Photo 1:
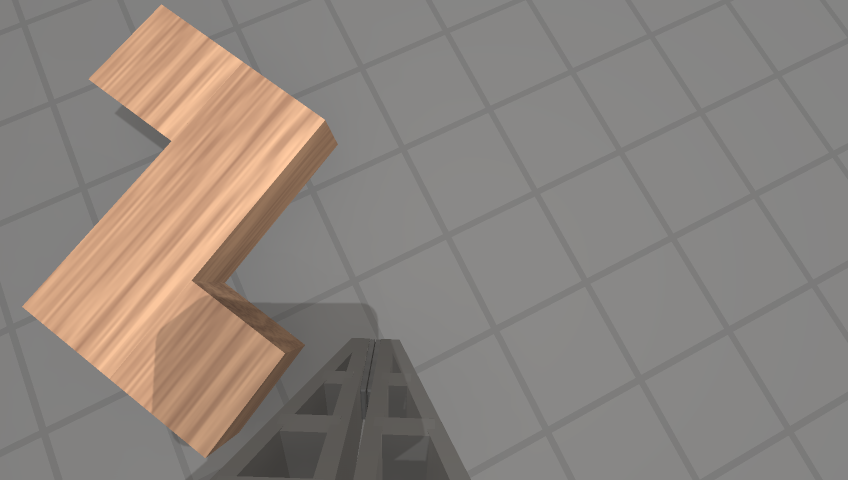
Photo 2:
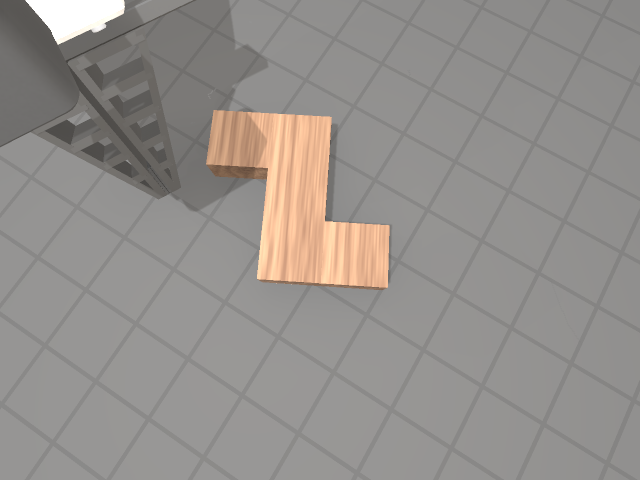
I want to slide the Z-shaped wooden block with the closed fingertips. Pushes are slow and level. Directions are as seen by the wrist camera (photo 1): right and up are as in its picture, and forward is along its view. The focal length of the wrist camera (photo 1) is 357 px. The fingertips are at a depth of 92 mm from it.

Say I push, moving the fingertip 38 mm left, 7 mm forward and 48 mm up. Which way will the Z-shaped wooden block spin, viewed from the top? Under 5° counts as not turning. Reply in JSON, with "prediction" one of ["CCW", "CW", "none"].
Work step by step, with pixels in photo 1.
The push goes from (376, 353) to (240, 173).
In photo 1, it goes mostly up.
The center of mass is at (199, 215). Projected to the push's height, it's at (190, 212).
The push's line passes right of the center of mass.
Pushing up, right of the center of mass, turns it counterclockwise.
Answer: {"prediction": "CCW"}

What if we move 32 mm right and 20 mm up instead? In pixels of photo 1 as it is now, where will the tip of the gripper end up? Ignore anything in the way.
(498, 277)

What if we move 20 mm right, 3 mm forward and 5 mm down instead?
(453, 368)

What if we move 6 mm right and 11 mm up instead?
(400, 310)
